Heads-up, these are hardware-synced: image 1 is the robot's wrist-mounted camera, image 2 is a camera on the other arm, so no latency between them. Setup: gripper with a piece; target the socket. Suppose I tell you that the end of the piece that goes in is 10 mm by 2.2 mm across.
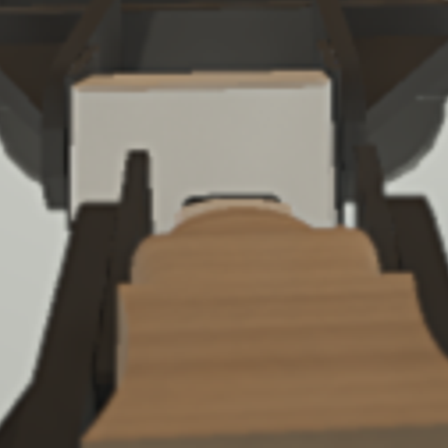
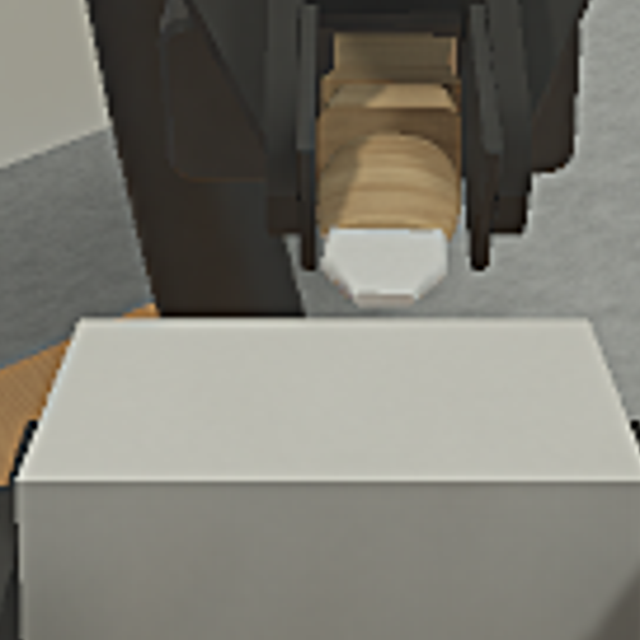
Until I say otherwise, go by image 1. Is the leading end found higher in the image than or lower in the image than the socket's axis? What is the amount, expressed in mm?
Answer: higher, 5 mm

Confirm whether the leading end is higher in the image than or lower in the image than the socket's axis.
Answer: higher

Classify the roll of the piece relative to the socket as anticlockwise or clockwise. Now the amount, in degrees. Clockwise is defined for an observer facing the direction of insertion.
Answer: 0.0 degrees

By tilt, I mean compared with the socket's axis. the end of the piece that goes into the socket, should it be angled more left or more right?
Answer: right

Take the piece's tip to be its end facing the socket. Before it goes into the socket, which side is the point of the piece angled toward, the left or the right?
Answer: It's angled toward the left.

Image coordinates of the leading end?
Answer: (232, 205)

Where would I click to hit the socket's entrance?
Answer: (232, 211)

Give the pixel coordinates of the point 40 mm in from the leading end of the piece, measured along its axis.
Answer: (266, 366)

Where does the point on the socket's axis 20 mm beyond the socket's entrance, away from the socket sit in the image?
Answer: (228, 257)

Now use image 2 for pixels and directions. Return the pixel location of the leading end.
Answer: (383, 299)

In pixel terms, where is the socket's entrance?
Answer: (389, 401)

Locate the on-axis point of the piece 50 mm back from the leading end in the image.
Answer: (392, 94)

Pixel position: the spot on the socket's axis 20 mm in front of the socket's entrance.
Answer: (378, 255)

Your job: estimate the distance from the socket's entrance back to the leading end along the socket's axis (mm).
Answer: 23 mm

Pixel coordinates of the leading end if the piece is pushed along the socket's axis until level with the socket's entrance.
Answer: (397, 478)

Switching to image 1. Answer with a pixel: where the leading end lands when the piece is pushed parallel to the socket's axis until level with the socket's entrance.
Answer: (235, 163)

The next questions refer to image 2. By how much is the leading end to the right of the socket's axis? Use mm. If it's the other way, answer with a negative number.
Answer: 0
